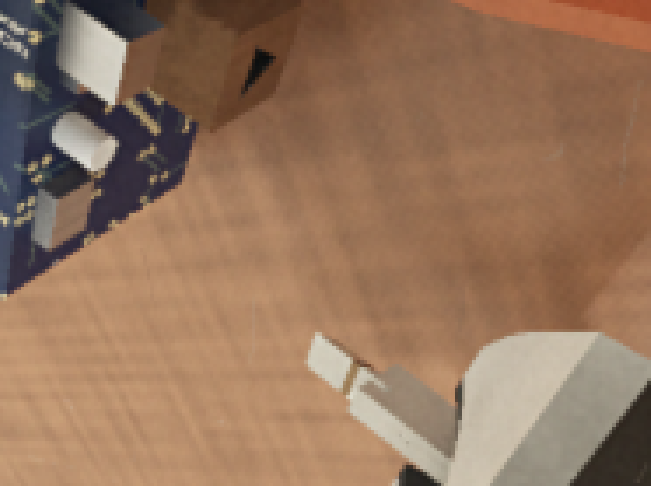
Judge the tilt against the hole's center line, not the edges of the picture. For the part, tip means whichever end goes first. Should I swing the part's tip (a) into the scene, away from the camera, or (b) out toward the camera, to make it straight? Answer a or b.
b
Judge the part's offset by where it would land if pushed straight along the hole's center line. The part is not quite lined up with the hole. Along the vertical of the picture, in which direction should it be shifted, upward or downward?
Upward
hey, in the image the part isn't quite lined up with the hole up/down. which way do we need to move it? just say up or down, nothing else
up
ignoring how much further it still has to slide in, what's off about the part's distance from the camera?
it's too far
